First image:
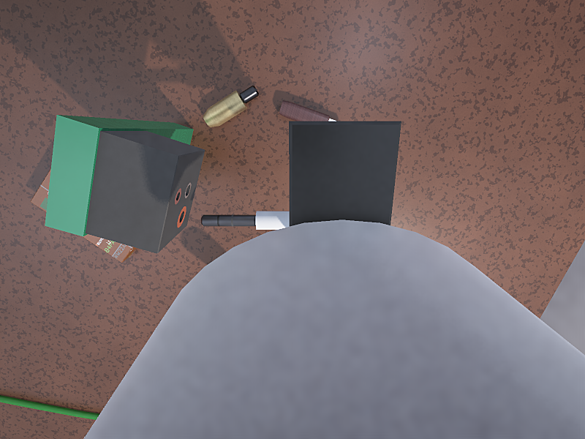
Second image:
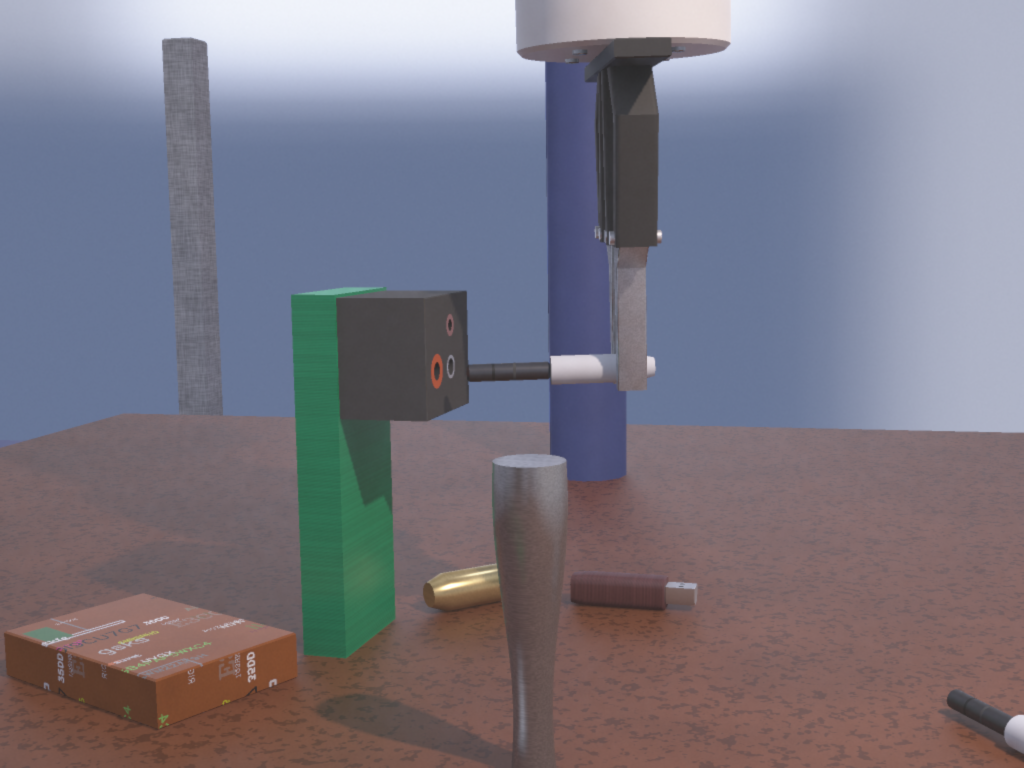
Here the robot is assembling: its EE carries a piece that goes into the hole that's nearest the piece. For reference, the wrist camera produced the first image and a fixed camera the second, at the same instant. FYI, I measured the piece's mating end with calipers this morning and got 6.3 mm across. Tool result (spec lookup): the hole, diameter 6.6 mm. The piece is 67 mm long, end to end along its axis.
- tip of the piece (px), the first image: (202, 220)
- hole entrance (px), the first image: (181, 216)
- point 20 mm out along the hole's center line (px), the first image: (217, 227)
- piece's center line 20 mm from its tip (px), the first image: (238, 220)
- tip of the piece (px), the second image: (466, 373)
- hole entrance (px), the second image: (436, 371)
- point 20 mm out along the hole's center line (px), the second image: (490, 372)
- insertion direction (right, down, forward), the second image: [-0.96, -0.02, 0.28]
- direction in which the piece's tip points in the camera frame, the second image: [-1.00, 0.04, -0.03]
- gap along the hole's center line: 11 mm
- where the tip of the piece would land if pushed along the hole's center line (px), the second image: (438, 372)
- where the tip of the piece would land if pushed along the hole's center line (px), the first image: (182, 214)
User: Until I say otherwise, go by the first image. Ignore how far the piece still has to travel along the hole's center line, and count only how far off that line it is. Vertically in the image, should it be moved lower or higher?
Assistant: Lower
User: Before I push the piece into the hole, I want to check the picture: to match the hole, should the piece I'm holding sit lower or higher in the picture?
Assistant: lower
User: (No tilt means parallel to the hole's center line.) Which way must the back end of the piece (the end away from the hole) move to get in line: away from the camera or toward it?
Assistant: Away from the camera
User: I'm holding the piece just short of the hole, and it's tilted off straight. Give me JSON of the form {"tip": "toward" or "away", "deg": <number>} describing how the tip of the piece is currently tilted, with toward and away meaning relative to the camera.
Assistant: {"tip": "away", "deg": 7.4}
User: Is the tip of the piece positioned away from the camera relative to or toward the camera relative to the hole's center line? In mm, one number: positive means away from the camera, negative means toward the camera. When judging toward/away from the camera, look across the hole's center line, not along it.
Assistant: 0
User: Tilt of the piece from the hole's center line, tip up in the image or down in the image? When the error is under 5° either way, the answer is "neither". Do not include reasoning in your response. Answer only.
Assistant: down
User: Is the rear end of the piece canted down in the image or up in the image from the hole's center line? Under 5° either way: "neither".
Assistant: up
